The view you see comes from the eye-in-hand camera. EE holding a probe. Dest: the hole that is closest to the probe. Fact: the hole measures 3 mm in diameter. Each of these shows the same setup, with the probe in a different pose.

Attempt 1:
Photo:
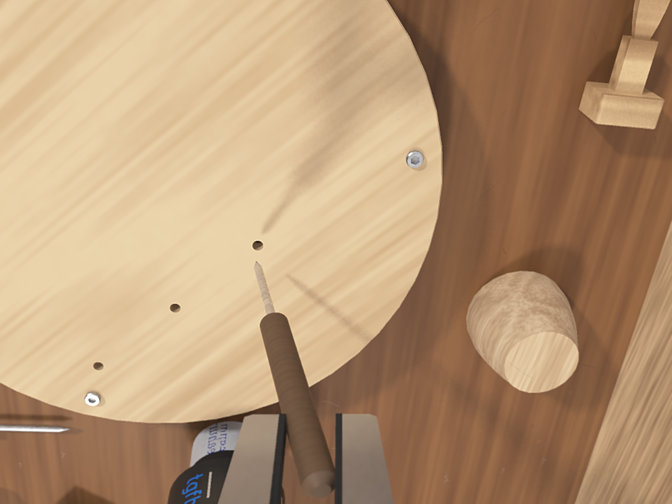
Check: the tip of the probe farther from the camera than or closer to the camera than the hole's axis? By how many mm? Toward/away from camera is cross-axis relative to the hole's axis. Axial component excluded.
1 mm farther
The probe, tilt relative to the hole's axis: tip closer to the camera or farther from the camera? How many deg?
1 degree closer
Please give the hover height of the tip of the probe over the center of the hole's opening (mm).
7

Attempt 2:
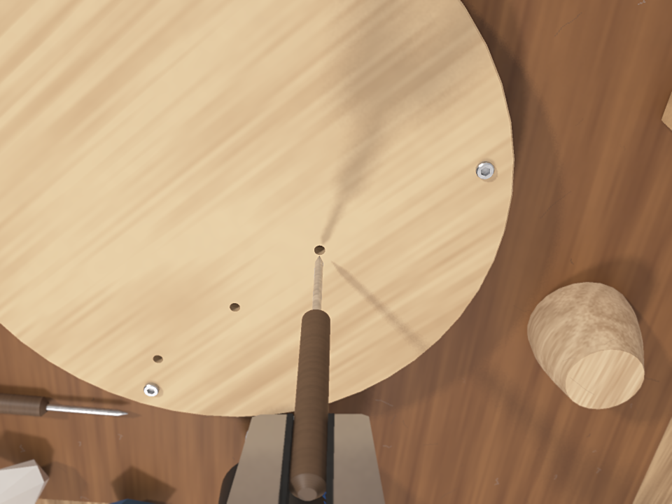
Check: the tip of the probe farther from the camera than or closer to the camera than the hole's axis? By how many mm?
0 mm
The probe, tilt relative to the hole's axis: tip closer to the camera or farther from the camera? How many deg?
0 degrees
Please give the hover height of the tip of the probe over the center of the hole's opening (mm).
3

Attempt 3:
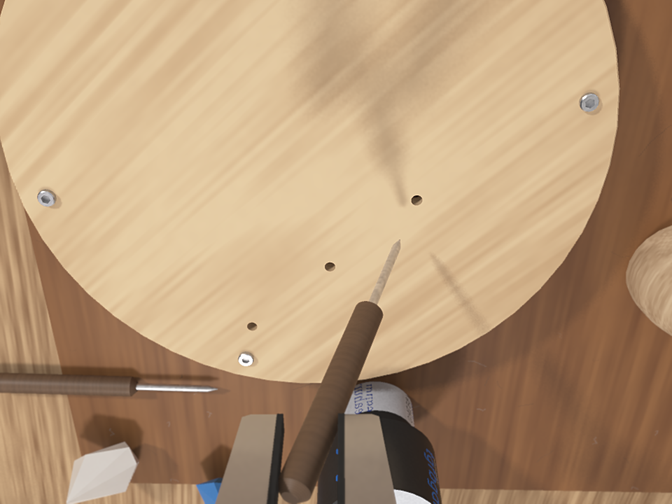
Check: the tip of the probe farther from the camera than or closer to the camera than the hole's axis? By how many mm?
6 mm farther
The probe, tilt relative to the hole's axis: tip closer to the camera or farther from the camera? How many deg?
3 degrees closer
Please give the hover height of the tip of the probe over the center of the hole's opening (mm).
9

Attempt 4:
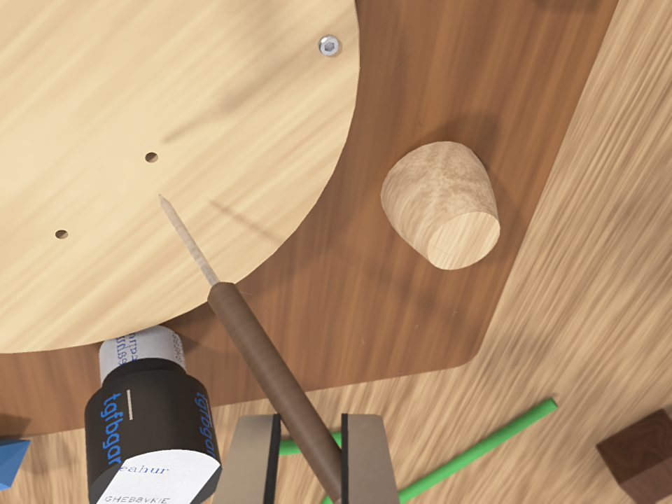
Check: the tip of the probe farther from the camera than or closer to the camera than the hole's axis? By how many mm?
3 mm farther
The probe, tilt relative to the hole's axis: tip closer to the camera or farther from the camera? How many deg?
16 degrees closer
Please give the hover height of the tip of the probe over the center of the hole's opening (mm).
11

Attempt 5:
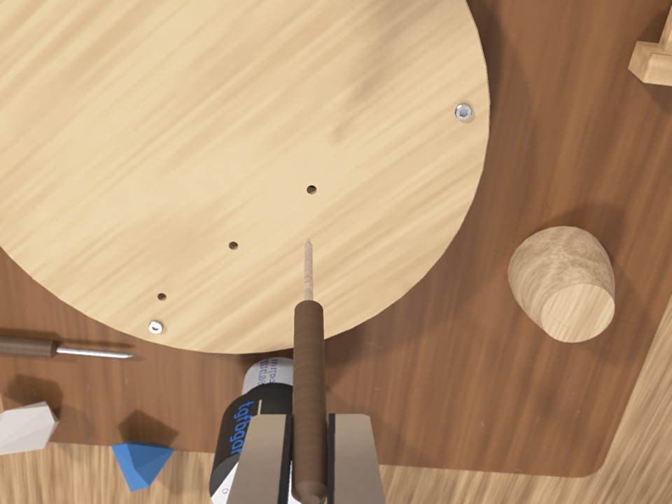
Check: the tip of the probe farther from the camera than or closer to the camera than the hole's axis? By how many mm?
1 mm farther
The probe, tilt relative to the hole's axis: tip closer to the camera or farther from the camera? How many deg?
5 degrees closer
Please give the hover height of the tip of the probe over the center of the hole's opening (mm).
26

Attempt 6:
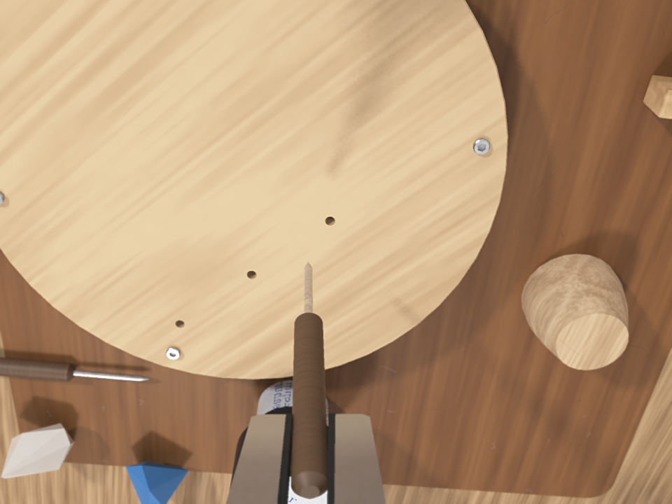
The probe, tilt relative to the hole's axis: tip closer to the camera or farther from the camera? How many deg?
2 degrees farther
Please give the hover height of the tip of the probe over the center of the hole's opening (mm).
23

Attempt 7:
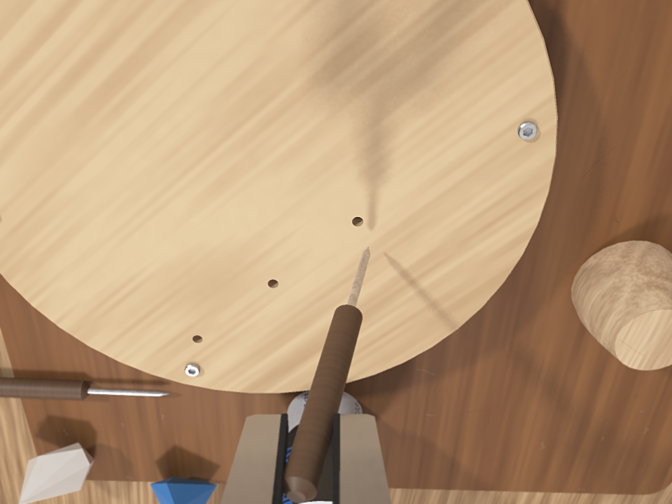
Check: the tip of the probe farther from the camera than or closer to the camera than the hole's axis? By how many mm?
5 mm farther
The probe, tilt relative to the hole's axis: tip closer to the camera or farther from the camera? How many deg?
0 degrees
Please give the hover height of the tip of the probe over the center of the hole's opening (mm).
4
